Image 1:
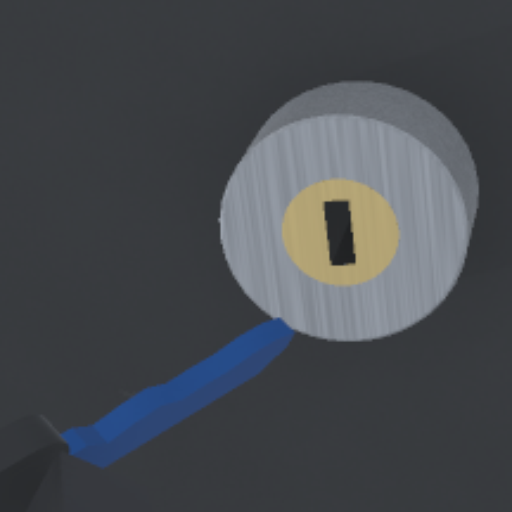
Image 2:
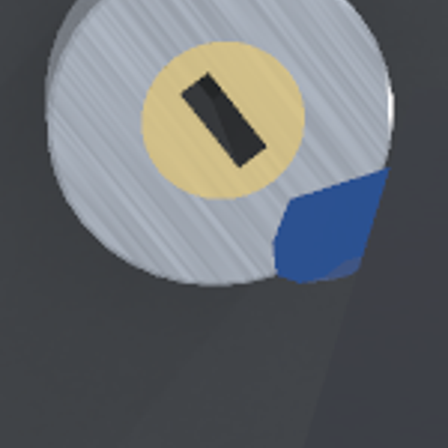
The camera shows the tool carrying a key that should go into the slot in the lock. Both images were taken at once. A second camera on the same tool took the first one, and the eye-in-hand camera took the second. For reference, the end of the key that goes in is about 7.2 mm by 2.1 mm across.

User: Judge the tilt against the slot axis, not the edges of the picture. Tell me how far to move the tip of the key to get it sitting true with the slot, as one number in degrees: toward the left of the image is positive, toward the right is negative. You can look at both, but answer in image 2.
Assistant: -24.1°
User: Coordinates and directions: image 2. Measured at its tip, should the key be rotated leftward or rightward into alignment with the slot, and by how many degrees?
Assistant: Rightward, 24.1°
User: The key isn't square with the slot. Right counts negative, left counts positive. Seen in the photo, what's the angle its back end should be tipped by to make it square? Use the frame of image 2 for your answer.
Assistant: 24.1°
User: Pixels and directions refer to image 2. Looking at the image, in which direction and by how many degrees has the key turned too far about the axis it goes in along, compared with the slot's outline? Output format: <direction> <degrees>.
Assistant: clockwise 35.9
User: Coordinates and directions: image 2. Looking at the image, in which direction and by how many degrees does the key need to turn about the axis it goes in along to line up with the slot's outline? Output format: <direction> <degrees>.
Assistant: counterclockwise 35.9
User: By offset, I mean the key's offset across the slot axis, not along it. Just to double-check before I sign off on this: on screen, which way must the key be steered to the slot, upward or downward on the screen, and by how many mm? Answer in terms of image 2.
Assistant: Upward, 2.9 mm
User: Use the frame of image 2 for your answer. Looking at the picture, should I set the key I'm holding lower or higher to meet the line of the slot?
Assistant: higher
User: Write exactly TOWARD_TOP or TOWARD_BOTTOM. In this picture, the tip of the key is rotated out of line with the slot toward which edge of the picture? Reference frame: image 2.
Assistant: TOWARD_BOTTOM
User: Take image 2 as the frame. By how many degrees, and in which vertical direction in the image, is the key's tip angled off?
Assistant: 19.6° down
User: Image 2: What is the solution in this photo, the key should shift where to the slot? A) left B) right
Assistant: A
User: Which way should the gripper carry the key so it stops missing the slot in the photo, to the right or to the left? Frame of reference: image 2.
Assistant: It should carry it to the left.
